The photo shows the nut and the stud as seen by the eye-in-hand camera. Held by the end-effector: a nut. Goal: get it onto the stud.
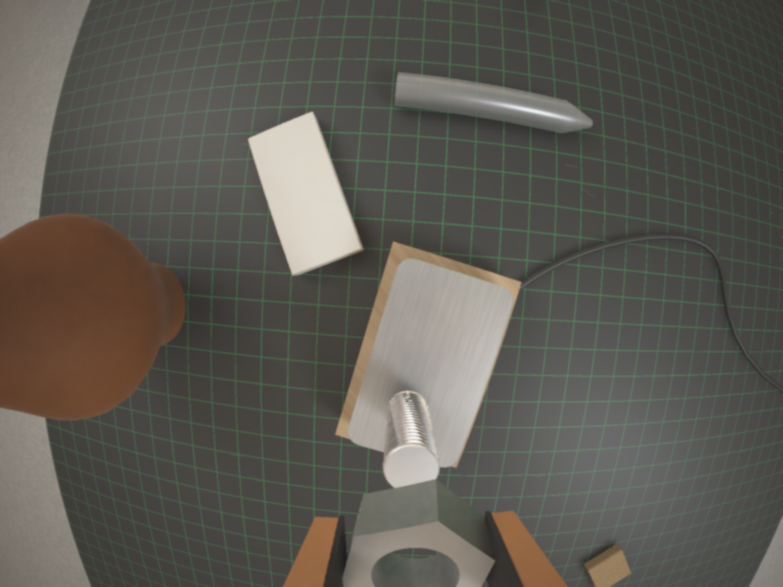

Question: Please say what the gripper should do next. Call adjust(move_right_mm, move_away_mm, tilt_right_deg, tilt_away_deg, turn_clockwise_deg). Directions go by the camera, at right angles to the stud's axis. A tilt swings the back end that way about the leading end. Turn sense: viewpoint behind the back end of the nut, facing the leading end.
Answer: adjust(-0.4, -1.1, 3, -4, 0)

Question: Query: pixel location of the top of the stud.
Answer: [411, 469]

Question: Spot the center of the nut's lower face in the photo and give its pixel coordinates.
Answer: [416, 532]

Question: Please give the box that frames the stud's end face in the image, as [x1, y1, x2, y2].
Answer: [384, 446, 438, 492]

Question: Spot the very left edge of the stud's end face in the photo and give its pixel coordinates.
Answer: [384, 471]

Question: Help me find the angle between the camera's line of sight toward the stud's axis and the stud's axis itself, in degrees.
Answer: 28°

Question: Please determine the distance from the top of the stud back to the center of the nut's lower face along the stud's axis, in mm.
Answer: 34.8 mm

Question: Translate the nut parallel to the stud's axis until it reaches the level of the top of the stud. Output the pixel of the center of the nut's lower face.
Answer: [412, 472]

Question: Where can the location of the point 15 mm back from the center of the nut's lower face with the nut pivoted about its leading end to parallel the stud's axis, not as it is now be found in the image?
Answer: [418, 568]
